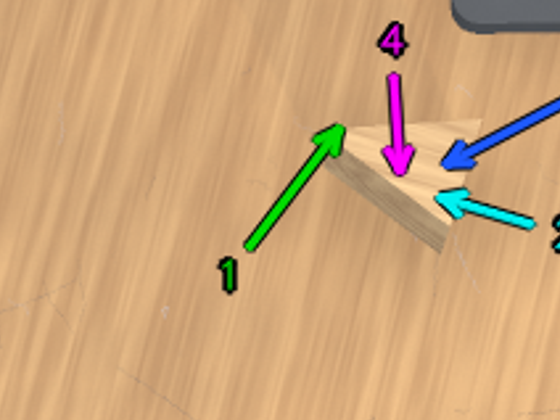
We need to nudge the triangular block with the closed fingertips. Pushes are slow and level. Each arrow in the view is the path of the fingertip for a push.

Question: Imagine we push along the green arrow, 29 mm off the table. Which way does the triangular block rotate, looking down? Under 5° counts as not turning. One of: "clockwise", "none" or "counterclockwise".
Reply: clockwise
